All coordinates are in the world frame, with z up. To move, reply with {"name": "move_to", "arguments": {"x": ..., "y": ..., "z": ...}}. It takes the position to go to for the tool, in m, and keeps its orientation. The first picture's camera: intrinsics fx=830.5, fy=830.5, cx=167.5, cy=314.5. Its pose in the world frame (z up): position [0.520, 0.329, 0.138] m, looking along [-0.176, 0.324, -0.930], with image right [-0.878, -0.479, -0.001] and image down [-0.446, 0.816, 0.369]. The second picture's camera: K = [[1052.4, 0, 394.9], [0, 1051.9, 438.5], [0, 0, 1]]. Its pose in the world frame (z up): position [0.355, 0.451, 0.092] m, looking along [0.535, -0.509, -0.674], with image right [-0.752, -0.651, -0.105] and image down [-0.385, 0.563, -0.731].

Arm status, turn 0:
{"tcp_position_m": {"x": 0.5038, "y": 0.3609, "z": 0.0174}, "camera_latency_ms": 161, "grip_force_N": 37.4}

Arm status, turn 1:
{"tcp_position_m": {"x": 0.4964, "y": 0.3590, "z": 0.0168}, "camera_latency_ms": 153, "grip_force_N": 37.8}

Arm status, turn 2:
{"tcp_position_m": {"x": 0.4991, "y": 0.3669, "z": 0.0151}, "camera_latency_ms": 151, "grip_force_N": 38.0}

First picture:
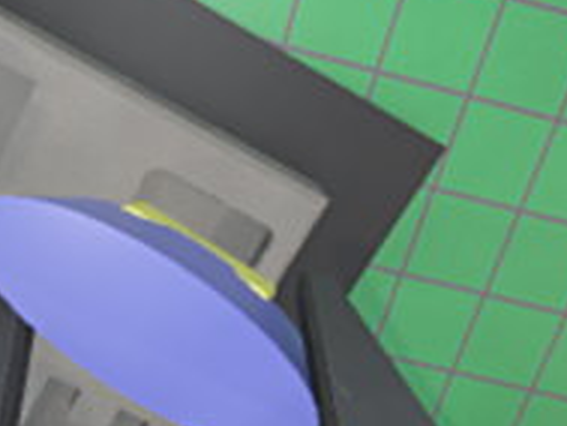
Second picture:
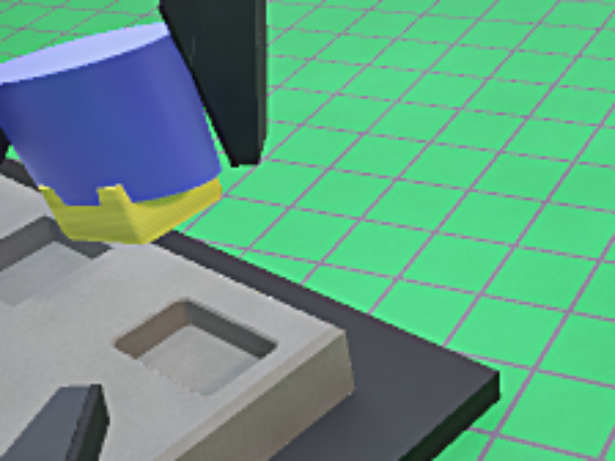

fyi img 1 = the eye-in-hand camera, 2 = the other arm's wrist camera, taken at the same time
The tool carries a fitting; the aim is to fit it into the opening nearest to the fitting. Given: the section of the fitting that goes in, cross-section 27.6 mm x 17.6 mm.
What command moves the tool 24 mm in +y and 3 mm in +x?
{"name": "move_to", "arguments": {"x": 0.5021, "y": 0.3909, "z": 0.0151}}
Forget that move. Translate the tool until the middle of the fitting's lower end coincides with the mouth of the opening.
{"name": "move_to", "arguments": {"x": 0.4971, "y": 0.3658, "z": -0.0110}}
